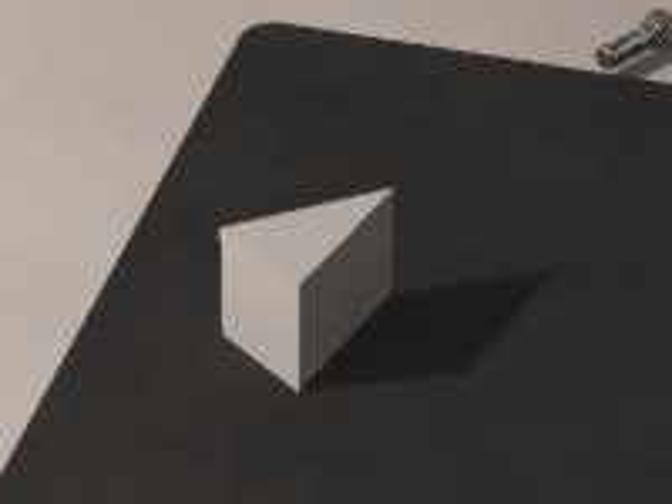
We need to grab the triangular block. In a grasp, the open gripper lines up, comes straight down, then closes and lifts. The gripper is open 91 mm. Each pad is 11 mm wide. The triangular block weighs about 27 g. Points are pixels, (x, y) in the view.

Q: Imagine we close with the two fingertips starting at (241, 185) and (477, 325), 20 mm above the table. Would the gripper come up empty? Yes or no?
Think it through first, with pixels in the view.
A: Way in: clear.
The fingers overlap it by 17 mm from their tips.
Width at the pads: 11 mm
Once gripped, the pads press on it about 20° from head-on.
Weight: about 27 g
Center of mass: (304, 286), 19 mm horizontally from the middle of where it's gripped
The pads can hold that.
Answer: No
